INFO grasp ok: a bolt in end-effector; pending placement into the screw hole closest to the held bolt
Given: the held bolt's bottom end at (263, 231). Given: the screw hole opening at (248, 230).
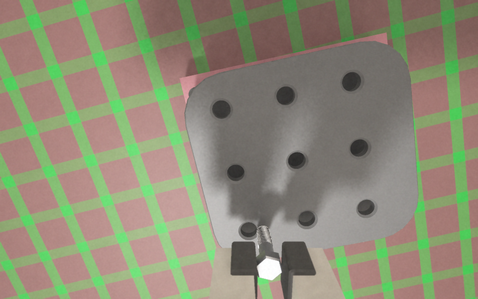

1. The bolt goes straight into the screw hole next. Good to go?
Not yet. Shift the bolt 5.3 mm to the left. Then guide it straight in.
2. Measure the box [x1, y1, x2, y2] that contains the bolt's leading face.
[256, 225, 269, 236]
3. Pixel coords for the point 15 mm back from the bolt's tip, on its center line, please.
(266, 254)
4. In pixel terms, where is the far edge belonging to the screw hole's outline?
(249, 238)
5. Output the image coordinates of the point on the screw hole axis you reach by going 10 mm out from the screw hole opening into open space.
(249, 245)
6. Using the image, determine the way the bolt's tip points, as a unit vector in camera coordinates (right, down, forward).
[-0.01, -0.26, 0.97]
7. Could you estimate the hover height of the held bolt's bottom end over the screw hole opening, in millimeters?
1.7
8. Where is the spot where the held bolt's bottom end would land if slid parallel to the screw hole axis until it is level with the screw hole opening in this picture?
(262, 228)
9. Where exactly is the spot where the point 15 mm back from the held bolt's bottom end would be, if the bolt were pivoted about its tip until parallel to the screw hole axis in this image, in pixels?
(266, 254)
